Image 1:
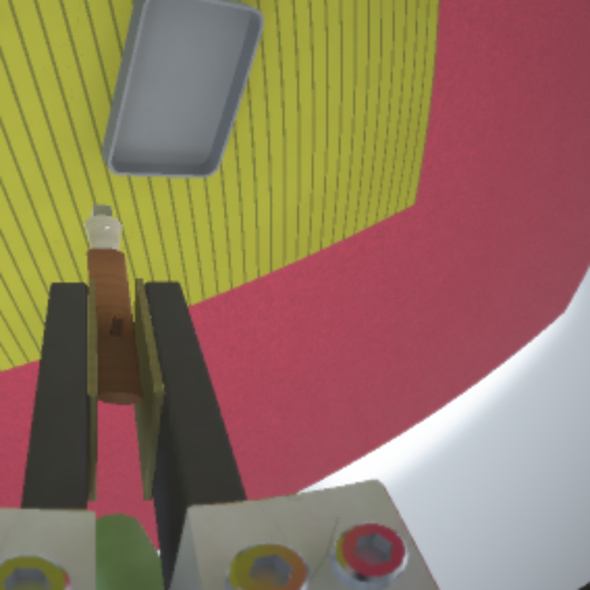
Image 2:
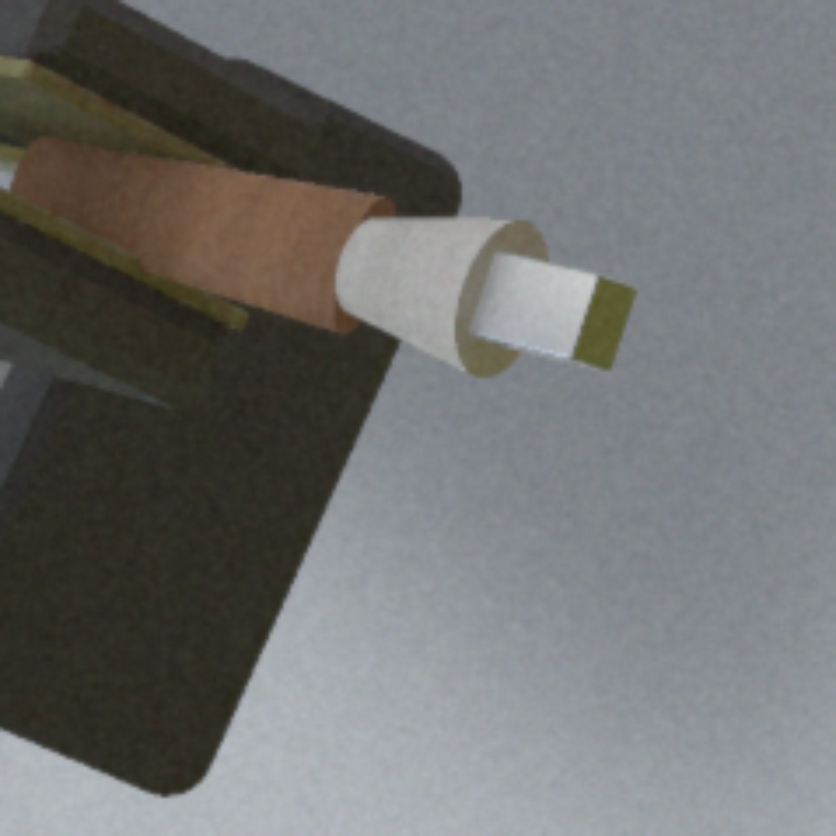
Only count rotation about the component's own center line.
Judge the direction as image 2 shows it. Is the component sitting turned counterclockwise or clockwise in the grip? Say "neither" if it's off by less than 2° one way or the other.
counterclockwise
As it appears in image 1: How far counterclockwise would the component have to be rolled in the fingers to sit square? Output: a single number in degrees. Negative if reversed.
7
